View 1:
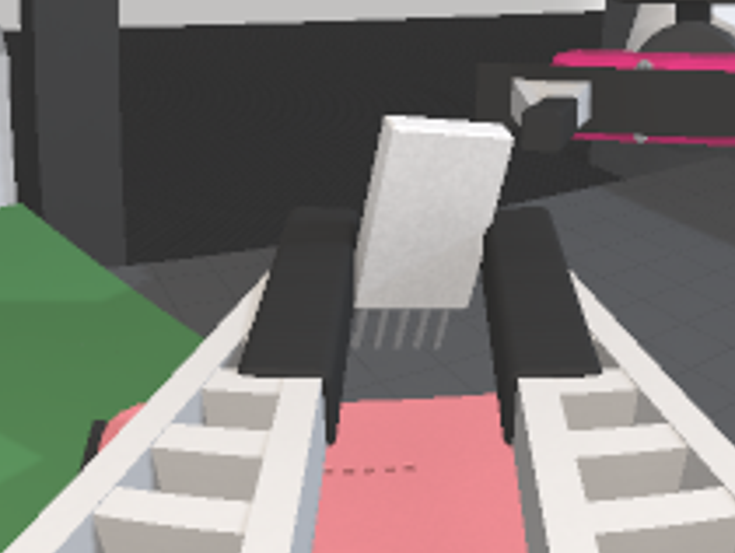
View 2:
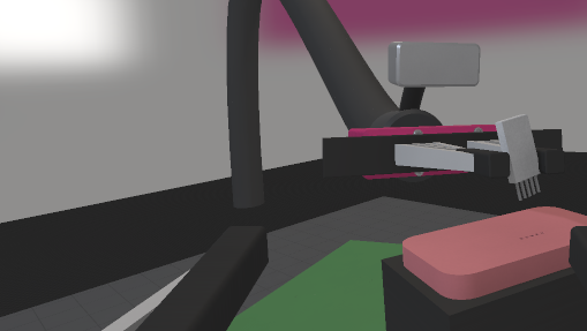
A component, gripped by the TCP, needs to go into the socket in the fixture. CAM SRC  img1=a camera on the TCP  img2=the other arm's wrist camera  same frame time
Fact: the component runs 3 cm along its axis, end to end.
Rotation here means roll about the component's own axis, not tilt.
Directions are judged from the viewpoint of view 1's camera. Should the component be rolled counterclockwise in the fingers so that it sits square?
no
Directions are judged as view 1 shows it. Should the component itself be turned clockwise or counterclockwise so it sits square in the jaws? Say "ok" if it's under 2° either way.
clockwise
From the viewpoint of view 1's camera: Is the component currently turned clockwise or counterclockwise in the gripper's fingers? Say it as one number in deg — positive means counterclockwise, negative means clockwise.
+17
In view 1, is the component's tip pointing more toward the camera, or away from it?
away
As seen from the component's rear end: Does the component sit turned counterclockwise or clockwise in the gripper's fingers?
counterclockwise
